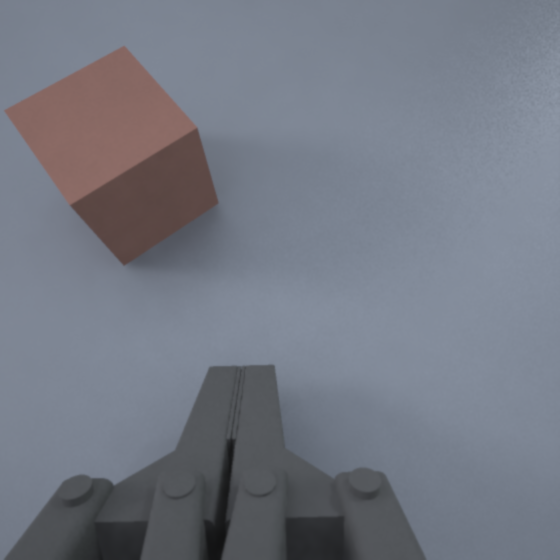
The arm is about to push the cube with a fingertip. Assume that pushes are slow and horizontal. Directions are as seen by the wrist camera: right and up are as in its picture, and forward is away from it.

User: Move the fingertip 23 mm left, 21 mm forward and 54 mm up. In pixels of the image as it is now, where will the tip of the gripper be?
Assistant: (168, 182)

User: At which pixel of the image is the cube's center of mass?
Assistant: (124, 162)

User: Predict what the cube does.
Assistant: It slides, and turns counterclockwise by about 20° (seen from above).
